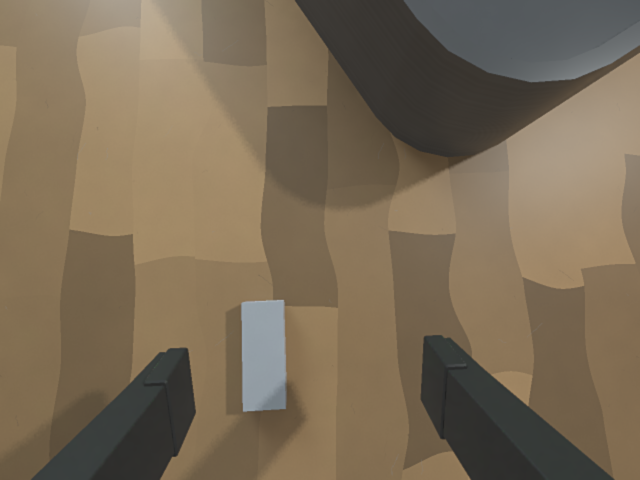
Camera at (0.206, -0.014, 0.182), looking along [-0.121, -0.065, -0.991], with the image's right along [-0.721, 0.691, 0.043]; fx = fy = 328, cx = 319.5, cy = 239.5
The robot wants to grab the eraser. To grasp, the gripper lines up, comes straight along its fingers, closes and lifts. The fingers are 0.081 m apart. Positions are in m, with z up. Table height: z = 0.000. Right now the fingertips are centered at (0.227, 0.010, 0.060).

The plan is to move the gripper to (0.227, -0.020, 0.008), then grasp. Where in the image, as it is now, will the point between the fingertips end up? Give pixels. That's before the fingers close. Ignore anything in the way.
(268, 303)

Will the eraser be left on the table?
No

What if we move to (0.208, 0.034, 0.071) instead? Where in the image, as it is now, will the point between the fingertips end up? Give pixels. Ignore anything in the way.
(404, 396)

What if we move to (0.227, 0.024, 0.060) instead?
(336, 404)

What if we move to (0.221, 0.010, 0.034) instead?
(318, 348)

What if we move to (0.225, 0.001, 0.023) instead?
(299, 335)

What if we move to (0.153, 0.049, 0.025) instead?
(476, 302)
